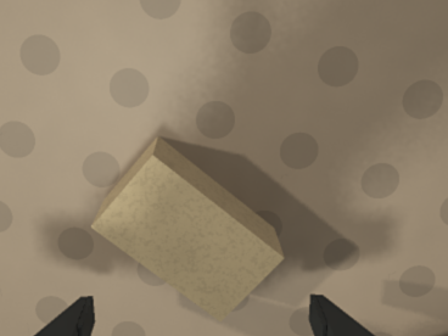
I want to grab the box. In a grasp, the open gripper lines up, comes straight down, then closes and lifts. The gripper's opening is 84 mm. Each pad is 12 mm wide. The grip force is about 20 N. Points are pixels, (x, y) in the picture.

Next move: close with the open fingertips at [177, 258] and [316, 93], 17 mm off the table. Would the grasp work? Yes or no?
No
